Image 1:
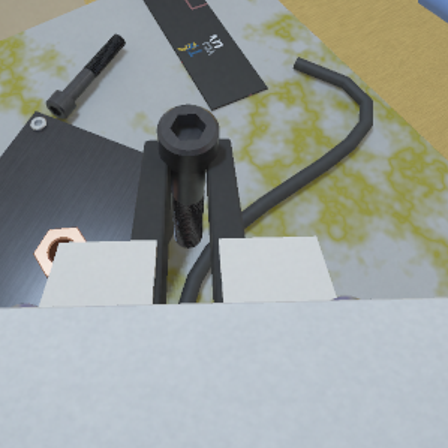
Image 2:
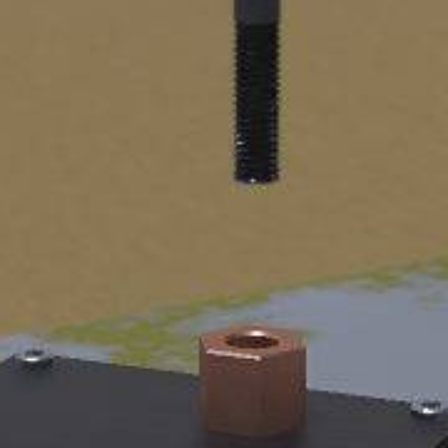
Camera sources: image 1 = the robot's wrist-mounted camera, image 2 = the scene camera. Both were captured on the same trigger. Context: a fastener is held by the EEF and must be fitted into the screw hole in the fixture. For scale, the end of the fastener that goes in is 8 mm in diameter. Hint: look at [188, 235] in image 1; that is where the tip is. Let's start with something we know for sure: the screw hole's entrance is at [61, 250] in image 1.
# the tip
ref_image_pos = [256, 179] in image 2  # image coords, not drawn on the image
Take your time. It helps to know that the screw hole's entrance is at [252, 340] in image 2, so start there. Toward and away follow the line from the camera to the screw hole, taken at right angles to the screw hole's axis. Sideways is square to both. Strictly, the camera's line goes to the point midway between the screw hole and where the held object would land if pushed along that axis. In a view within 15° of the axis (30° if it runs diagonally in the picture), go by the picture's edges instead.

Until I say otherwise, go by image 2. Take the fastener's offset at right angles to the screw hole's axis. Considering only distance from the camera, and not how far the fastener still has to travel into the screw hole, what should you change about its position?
Move it closer to the camera
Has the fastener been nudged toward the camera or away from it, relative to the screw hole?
Away from it
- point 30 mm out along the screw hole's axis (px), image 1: [35, 207]
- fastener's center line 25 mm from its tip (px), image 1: [188, 193]
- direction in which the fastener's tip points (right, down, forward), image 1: [0.00, 0.55, 0.84]
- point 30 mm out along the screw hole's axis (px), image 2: [253, 152]
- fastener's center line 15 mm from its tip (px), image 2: [256, 90]
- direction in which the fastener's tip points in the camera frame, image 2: [-0.03, 0.96, 0.28]
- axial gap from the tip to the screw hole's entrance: 16 mm
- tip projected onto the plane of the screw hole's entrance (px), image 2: [255, 270]
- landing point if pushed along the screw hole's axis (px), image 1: [189, 256]
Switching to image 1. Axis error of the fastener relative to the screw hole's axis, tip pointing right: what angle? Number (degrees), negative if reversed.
-1
